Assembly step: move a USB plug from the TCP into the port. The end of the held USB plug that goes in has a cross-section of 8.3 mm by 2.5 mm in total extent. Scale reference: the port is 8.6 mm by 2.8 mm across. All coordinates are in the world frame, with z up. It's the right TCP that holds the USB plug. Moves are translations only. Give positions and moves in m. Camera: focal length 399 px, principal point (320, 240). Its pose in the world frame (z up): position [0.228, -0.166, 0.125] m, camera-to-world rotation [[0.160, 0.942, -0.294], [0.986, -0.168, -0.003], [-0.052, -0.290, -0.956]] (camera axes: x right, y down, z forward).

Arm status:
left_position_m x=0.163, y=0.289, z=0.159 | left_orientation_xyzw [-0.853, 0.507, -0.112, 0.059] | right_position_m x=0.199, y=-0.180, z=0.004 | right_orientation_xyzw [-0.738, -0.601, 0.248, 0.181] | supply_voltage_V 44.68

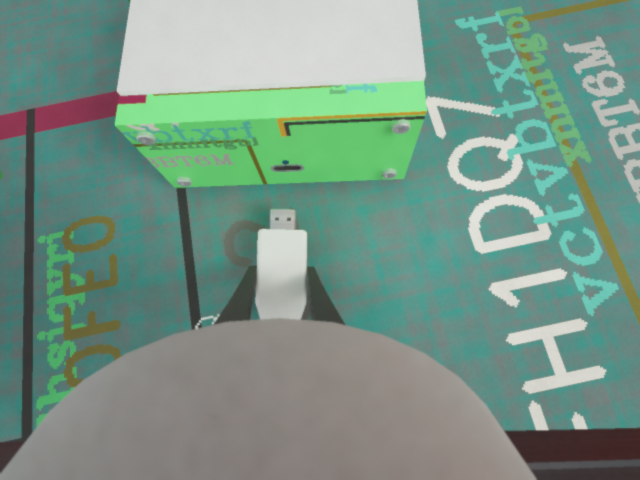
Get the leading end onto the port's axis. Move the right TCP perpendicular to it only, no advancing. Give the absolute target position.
x=0.199, y=-0.178, z=0.009
